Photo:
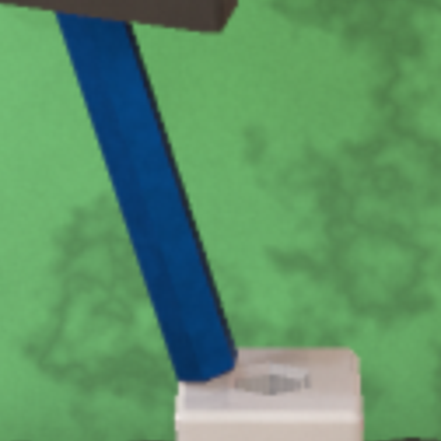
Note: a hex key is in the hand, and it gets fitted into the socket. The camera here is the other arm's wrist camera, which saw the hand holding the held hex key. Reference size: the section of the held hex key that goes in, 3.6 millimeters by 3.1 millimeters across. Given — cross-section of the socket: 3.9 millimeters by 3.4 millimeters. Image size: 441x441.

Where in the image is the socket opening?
(269, 379)
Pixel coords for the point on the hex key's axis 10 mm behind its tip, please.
(150, 192)
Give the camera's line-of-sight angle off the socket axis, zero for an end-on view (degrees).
69
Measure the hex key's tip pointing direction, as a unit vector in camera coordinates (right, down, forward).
[0.29, 0.88, 0.38]
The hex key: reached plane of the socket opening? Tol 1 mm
Yes
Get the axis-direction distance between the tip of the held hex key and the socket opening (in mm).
0.5
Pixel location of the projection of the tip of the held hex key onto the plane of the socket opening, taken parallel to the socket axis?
(209, 381)
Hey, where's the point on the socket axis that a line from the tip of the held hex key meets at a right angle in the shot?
(269, 369)
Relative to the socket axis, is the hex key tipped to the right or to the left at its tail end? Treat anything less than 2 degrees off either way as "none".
Left
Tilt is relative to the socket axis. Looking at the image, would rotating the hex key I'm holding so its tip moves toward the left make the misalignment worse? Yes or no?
No
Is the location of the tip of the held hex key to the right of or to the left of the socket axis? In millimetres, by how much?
3.1 mm left
